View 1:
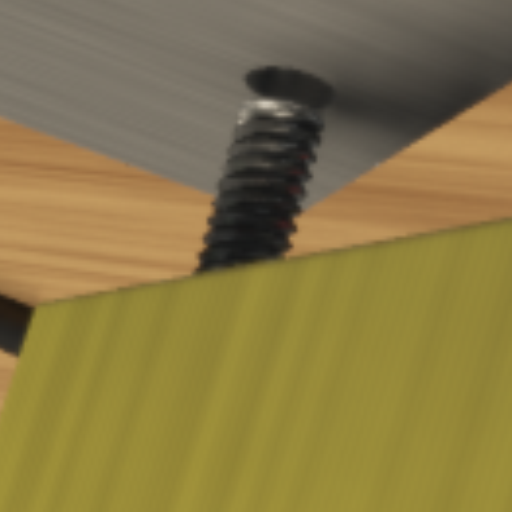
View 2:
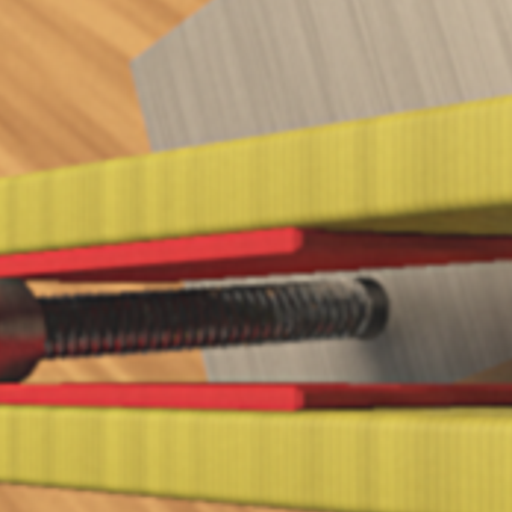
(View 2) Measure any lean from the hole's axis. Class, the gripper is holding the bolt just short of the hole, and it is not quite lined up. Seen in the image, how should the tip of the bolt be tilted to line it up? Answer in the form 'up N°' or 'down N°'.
down 2.2°
